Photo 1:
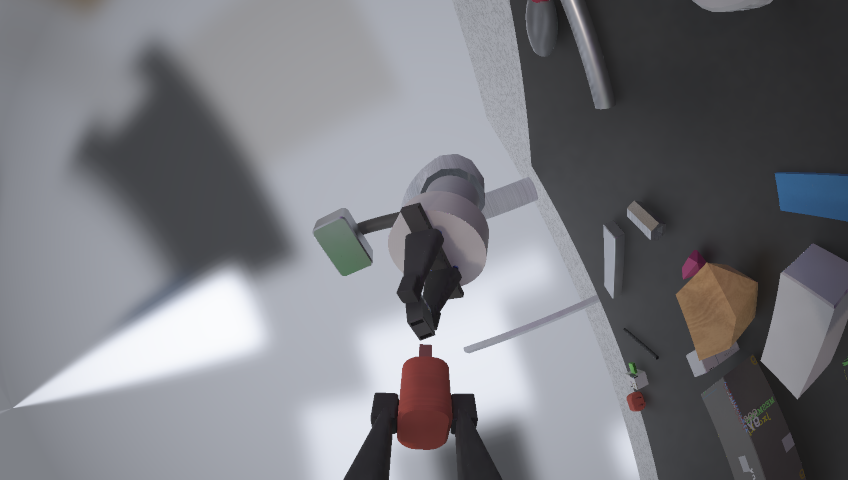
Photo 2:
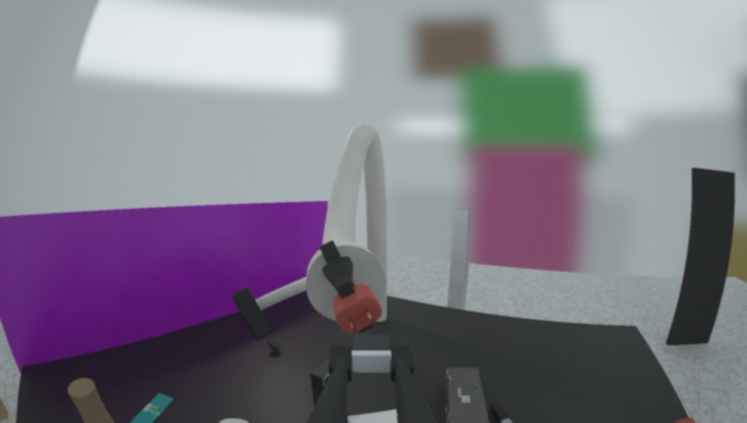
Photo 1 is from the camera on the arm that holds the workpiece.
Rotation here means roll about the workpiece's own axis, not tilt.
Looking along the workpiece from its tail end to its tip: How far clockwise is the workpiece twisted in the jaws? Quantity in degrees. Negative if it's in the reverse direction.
4
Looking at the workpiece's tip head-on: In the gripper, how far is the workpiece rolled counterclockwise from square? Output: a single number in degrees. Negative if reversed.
4
